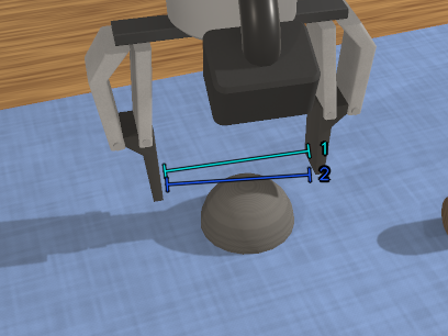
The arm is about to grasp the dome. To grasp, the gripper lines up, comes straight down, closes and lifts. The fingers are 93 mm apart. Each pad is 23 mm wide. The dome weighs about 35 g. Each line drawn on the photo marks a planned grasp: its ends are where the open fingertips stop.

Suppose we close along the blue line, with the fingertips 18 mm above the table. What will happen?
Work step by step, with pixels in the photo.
Open fingertips: (167, 184) and (309, 174)
Way in: clear.
The fingers overlap it by 11 mm from their tips.
They meet a corner or a slope.
That's too steep for friction to hold.
Answer: It slips out of the fingers as they lift.
